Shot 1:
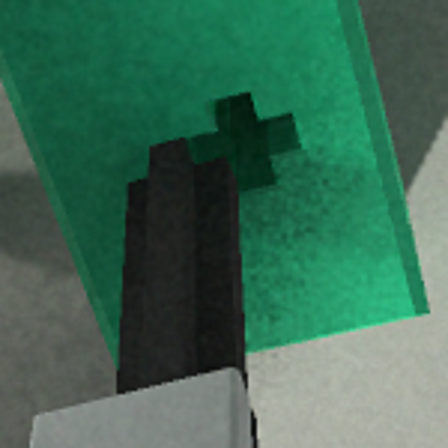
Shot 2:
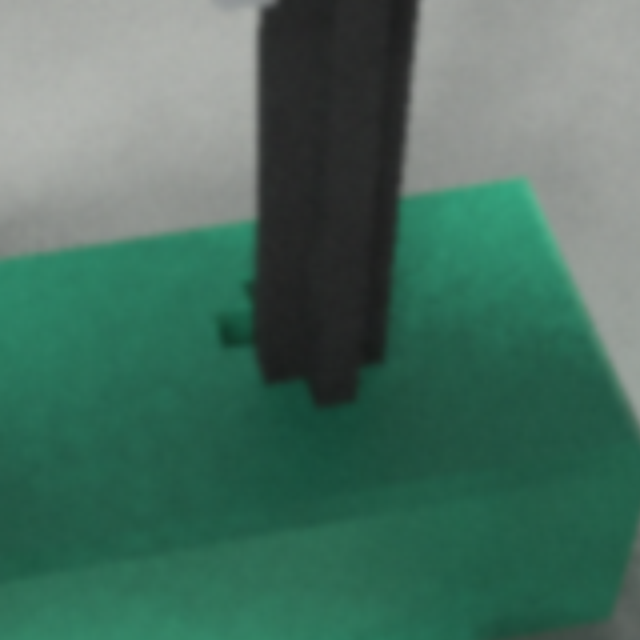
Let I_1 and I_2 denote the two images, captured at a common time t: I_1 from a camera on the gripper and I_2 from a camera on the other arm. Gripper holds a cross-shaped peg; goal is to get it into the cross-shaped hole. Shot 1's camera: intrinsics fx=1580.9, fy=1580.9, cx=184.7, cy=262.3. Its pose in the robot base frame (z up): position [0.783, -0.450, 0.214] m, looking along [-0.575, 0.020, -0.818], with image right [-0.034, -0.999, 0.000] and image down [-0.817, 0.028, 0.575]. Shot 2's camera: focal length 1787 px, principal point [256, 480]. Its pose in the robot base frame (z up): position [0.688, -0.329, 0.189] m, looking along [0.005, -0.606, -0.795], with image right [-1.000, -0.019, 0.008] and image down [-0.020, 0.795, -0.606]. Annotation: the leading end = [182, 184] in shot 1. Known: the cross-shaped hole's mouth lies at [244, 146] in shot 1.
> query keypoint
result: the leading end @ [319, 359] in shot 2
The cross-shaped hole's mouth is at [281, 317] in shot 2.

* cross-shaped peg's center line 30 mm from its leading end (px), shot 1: [182, 339]
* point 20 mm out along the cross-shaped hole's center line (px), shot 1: [249, 241]
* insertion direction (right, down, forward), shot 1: [0.00, -0.58, 0.82]
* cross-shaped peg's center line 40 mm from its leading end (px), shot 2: [336, 34]
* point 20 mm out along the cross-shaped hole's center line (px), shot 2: [285, 172]
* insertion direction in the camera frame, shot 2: [-0.01, 0.61, 0.80]
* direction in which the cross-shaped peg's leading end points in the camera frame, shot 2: [-0.01, 0.61, 0.80]
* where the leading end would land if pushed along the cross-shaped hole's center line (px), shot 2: [318, 373]
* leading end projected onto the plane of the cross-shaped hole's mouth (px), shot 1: [182, 175]
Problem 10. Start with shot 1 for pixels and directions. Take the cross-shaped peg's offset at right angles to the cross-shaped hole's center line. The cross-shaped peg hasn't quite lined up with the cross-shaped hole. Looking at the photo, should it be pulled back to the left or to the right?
It should be pulled back to the right.
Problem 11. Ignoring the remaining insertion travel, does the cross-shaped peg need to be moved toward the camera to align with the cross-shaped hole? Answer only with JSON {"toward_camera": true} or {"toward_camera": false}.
{"toward_camera": true}
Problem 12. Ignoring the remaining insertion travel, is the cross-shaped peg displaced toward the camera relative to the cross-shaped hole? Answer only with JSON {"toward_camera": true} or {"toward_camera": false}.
{"toward_camera": false}
